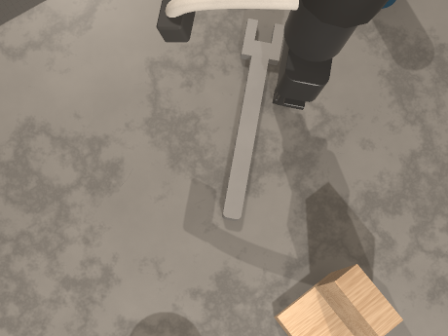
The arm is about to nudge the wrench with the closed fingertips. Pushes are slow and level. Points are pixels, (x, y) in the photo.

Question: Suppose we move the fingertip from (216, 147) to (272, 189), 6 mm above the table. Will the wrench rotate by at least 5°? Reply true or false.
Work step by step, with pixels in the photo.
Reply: In the photo, it goes mostly right.
The center of mass is at (250, 109).
The push's line passes below the center of mass.
Pushing right, below the center of mass, turns it counterclockwise.
Answer: true
